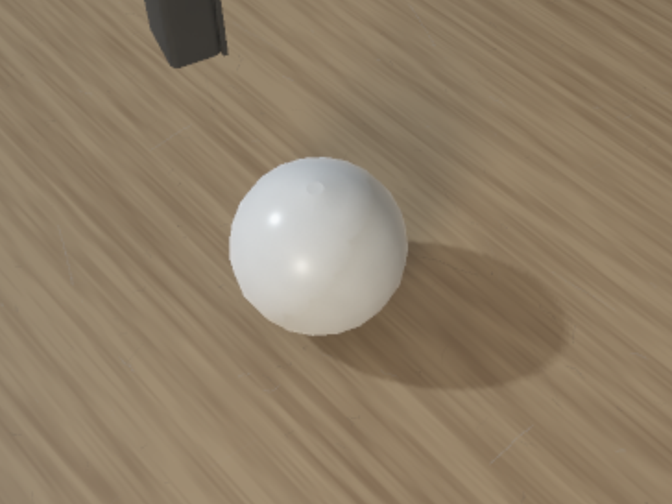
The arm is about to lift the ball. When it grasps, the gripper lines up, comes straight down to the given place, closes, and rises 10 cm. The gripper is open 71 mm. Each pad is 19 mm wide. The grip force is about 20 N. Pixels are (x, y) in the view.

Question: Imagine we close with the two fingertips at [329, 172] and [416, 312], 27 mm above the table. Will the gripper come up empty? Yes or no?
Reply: No
